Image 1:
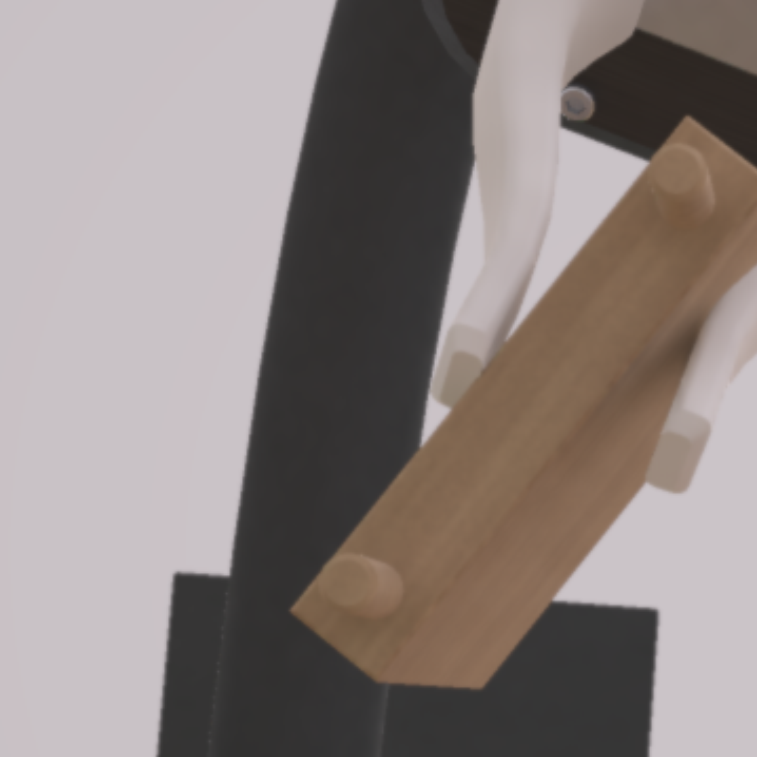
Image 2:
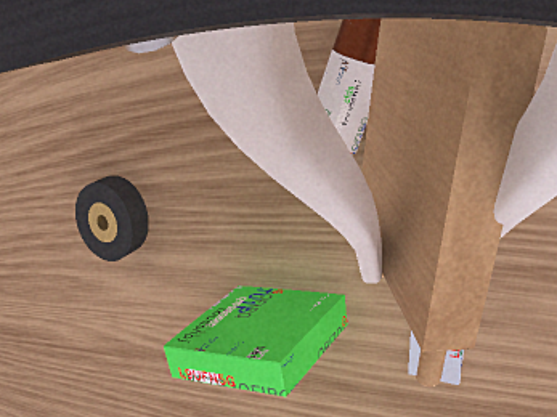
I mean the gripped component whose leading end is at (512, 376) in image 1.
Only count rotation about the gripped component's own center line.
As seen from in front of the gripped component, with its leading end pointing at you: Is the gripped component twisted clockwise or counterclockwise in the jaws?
Clockwise
